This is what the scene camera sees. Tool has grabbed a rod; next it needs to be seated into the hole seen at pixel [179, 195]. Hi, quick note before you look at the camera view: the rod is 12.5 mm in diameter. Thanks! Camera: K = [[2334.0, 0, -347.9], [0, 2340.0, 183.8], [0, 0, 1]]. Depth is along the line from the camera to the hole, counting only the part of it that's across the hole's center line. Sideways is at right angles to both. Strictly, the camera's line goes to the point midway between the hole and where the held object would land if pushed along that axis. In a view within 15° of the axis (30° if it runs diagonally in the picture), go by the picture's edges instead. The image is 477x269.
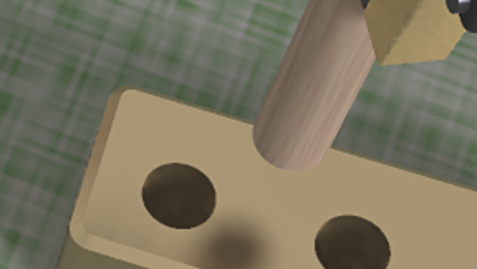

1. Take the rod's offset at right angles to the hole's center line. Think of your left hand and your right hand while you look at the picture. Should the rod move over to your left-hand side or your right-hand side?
It should move over to the left-hand side.
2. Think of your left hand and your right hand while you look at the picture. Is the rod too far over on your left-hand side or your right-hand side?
It's too far over on the right-hand side.
